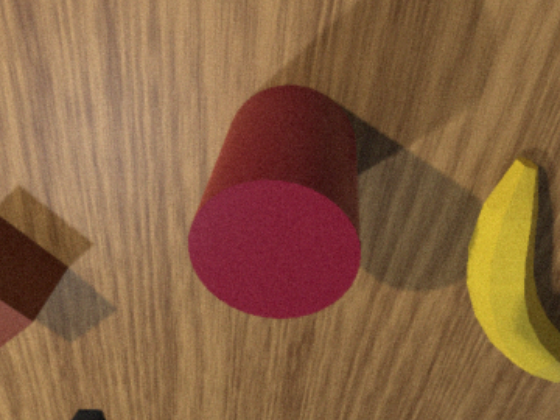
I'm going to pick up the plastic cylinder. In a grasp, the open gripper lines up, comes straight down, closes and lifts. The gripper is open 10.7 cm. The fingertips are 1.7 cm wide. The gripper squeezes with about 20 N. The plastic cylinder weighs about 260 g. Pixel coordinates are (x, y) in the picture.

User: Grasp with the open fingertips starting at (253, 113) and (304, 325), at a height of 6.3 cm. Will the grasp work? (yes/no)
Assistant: yes
